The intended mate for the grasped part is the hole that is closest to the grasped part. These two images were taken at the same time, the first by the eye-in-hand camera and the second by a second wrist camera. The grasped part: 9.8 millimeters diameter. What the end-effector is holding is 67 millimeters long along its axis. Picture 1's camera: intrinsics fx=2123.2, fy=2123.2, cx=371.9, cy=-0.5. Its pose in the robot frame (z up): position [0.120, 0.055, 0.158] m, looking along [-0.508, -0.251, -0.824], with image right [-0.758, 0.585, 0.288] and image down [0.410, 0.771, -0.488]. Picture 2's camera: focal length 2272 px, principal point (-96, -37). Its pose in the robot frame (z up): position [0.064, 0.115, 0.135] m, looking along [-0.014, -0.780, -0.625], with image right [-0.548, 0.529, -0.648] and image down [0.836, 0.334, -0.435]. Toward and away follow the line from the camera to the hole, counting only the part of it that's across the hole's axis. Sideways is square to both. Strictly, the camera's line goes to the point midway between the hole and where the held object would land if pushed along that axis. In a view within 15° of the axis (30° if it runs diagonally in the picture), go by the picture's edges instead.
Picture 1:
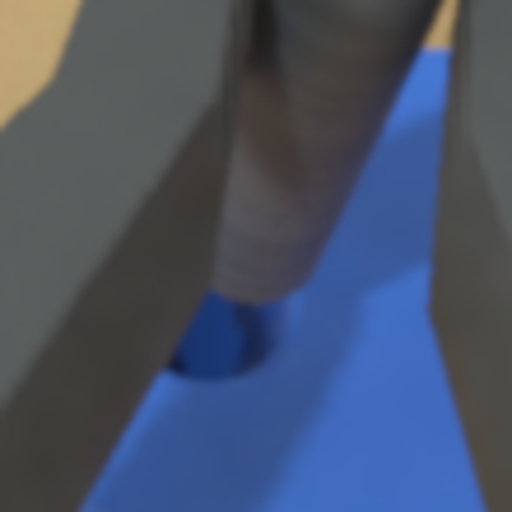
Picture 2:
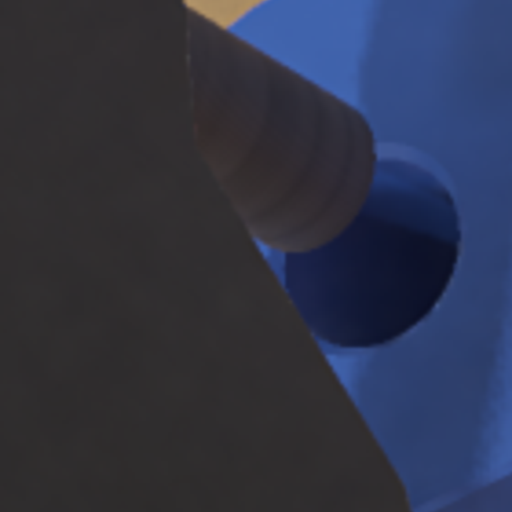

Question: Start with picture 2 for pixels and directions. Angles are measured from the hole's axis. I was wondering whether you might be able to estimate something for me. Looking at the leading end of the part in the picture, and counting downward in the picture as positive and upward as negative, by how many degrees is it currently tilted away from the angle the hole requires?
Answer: -4°
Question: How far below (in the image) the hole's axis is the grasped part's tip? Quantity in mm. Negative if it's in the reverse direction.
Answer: -1.8
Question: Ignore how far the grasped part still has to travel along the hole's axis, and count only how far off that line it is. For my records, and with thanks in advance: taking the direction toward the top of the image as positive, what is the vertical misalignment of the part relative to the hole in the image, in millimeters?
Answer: +1.8 mm
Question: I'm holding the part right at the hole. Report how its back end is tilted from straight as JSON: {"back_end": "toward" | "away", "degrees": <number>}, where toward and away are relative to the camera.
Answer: {"back_end": "away", "degrees": 3}
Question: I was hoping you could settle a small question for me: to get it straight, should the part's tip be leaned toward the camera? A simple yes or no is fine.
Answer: No
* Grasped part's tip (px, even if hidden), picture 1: (249, 243)
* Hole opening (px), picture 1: (206, 294)
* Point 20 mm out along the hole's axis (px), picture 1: (277, 176)
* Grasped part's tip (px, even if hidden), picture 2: (319, 181)
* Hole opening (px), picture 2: (363, 247)
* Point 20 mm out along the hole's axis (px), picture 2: (178, 121)
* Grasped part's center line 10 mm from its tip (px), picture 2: (215, 122)
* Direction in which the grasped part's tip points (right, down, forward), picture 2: [0.71, 0.40, 0.59]
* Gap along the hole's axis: 6.9 mm
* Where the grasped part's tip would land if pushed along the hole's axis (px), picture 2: (378, 222)
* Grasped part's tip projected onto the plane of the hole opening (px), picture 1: (226, 281)
